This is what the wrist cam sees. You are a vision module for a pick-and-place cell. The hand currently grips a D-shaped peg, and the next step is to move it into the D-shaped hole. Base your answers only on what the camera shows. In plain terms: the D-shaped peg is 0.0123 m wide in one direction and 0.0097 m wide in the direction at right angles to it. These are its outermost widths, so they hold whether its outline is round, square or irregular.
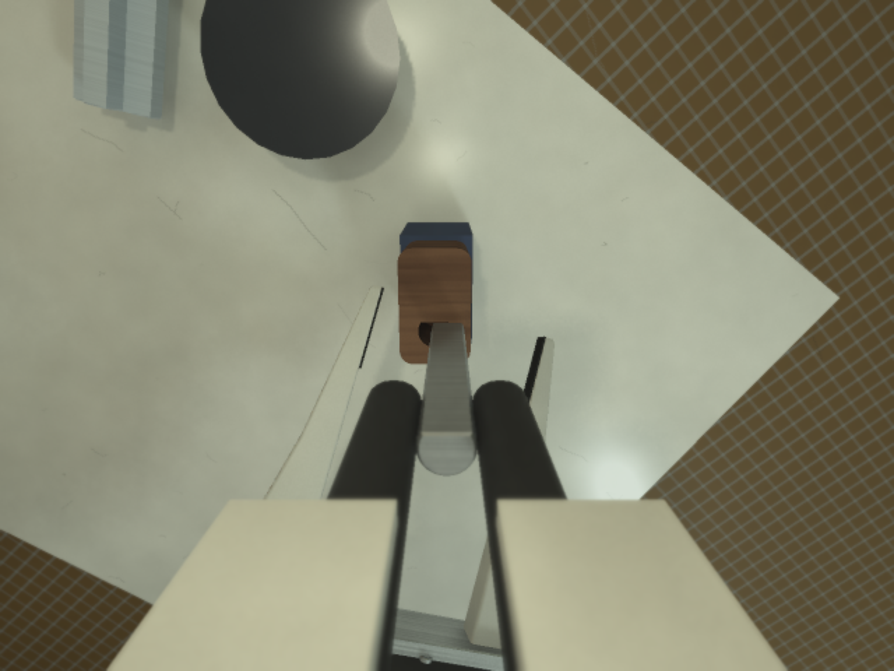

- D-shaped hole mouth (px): (434,331)
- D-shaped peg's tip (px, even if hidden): (447,331)
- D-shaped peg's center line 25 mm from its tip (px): (447,350)
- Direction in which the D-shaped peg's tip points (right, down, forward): [0.00, -0.26, 0.97]
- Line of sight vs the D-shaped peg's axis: 14°
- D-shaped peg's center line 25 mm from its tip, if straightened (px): (448,350)
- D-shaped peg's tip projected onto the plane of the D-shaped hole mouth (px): (447,330)
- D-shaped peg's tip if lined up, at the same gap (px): (434,332)

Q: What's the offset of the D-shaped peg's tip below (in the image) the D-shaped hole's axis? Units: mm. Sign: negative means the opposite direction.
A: -0.5
